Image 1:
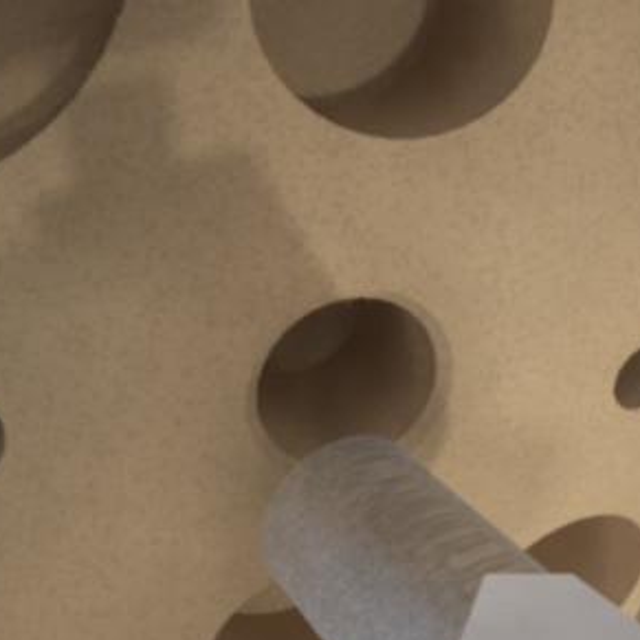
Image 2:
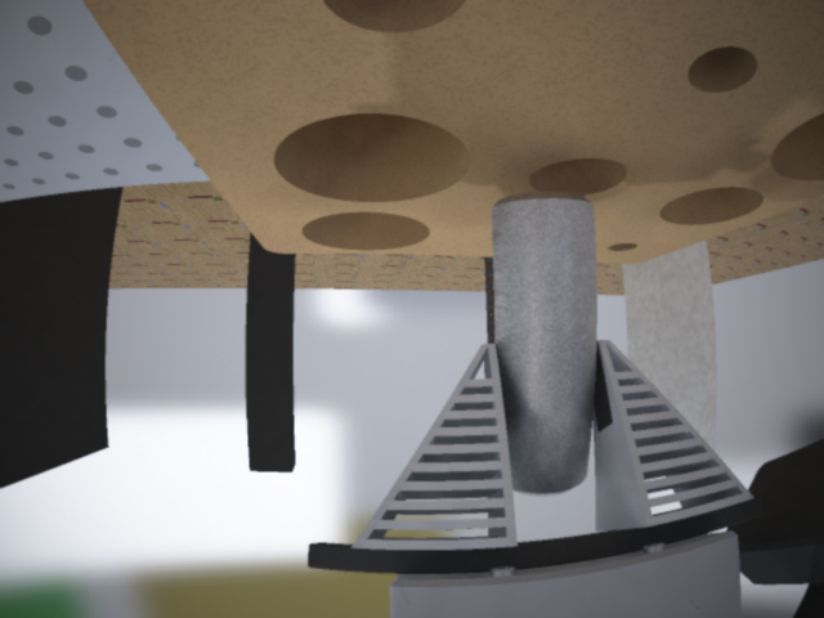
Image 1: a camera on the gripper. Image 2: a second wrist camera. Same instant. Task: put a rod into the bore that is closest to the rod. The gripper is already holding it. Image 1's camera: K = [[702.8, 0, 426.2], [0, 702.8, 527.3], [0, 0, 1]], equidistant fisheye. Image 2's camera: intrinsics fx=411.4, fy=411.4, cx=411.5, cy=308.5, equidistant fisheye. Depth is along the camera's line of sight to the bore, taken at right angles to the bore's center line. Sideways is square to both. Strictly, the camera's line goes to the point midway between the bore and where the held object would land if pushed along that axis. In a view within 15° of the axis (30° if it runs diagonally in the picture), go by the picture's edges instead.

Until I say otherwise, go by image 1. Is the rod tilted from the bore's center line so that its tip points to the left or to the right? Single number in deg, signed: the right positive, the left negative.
-11.0

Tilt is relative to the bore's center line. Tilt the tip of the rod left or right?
Right

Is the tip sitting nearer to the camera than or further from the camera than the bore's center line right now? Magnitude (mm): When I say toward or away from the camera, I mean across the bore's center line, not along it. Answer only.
10.9 mm further

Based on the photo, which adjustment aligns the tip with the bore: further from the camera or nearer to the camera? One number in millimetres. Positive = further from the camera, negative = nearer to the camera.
-10.9
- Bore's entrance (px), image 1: (354, 392)
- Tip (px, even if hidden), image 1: (335, 509)
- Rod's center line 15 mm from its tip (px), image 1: (388, 564)
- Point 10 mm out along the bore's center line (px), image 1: (377, 425)
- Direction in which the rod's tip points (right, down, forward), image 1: [-0.58, -0.54, 0.61]
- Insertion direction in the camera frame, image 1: [-0.41, -0.62, 0.67]
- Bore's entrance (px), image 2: (579, 184)
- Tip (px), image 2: (541, 200)
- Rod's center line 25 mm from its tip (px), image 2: (545, 295)
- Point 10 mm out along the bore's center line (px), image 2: (583, 216)
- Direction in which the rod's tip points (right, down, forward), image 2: [-0.04, -1.00, -0.08]
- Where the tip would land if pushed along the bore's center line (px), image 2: (538, 171)
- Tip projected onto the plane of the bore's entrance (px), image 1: (318, 478)

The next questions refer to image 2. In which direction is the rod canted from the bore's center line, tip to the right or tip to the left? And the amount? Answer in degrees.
3.0 deg right

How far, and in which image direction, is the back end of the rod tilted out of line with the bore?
3.0° to the left
